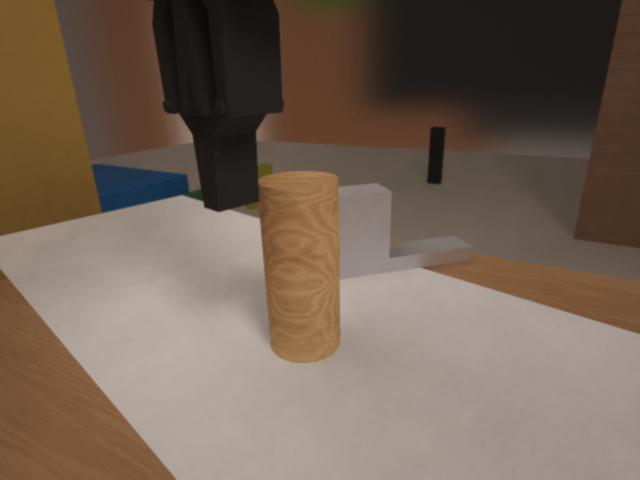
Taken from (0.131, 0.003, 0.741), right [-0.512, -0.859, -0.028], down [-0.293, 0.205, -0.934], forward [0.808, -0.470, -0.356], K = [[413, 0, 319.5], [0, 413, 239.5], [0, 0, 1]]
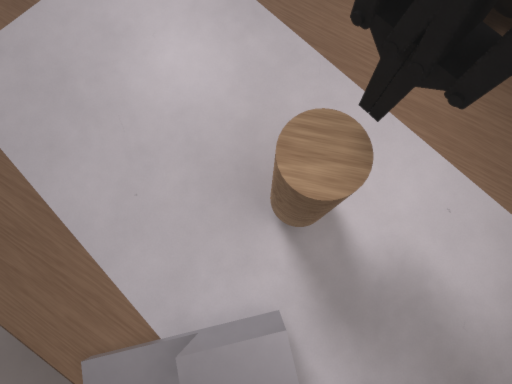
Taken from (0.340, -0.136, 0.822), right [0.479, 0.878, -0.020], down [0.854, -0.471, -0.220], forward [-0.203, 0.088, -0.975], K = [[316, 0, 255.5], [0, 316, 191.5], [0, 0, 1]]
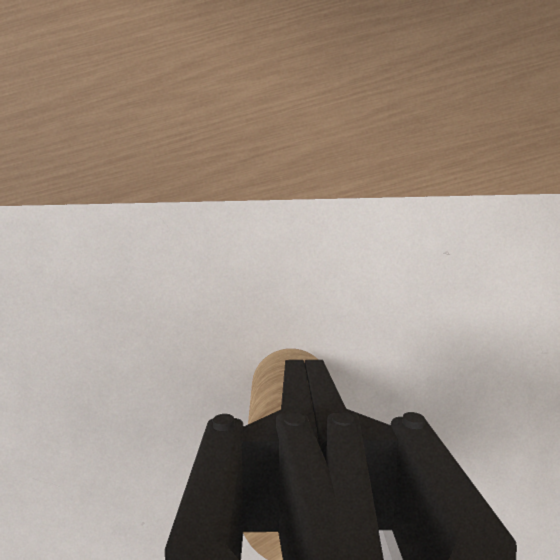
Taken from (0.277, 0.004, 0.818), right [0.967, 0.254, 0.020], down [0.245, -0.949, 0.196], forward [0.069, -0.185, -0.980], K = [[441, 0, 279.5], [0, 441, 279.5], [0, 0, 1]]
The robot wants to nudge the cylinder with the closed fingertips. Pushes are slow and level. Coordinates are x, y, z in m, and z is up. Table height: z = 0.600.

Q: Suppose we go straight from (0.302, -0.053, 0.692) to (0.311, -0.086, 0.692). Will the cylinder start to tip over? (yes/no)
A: yes
